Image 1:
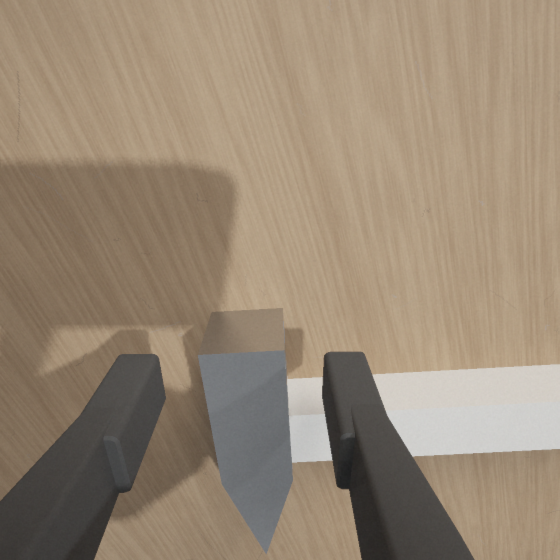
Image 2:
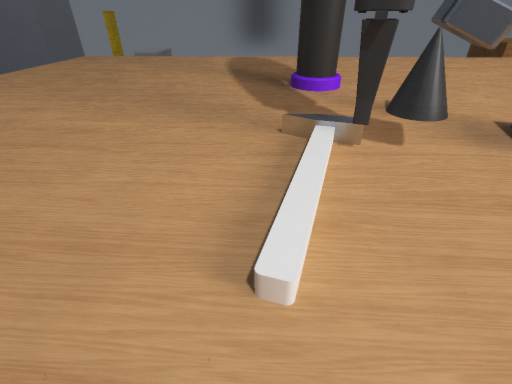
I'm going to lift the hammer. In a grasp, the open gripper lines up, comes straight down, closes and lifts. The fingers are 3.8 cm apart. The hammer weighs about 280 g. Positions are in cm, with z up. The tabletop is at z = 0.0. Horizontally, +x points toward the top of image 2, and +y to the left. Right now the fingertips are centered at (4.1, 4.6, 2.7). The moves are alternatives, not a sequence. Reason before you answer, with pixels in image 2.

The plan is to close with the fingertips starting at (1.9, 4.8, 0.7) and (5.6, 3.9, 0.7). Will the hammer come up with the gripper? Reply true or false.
Open fingertips: (362, 142) and (359, 129)
Their height above the table: 0.7 cm
Way in: clear.
The fingers overlap it by 1.5 cm from their tips.
Width at the pads: 2.1 cm
Once gripped, the pads press on it head-on.
Weight: about 280 g
Center of mass: (326, 133), 3.7 cm horizontally from the middle of where it's gripped
The pads can hold that.
Answer: true

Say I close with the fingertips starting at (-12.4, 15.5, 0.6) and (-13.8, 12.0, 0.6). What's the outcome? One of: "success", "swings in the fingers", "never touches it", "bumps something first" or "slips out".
Open fingertips: (249, 246) and (318, 264)
Their height above the table: 0.6 cm
Way in: clear.
The fingers overlap it by 1.0 cm from their tips.
Width at the pads: 1.9 cm
Once gripped, the pads press on it head-on.
Weight: about 280 g
Center of mass: (326, 133), 17.6 cm horizontally from the middle of where it's gripped
That's more twist than the pads can resist.
Answer: swings in the fingers

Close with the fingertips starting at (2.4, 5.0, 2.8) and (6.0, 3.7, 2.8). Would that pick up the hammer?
Open fingertips: (362, 120) and (365, 109)
Their height above the table: 2.8 cm
Way in: clear.
Between the pads: nothing. They close 0.6 cm short of it.
Answer: No

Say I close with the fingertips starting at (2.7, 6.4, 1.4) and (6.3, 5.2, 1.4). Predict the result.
Open fingertips: (345, 132) and (347, 121)
Their height above the table: 1.4 cm
Way in: clear.
The fingers overlap it by 0.7 cm from their tips.
Width at the pads: 2.1 cm
Once gripped, the pads press on it head-on.
Weight: about 280 g
Center of mass: (326, 133), 2.5 cm horizontally from the middle of where it's gripped
The pads can hold that.
Answer: It's held firmly, and lifts cleanly.

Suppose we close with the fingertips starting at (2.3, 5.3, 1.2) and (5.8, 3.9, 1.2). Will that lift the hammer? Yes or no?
Open fingertips: (358, 136) and (360, 124)
Their height above the table: 1.2 cm
Way in: clear.
The fingers overlap it by 1.0 cm from their tips.
Width at the pads: 2.1 cm
Once gripped, the pads press on it head-on.
Weight: about 280 g
Center of mass: (326, 133), 3.5 cm horizontally from the middle of where it's gripped
The pads can hold that.
Answer: Yes
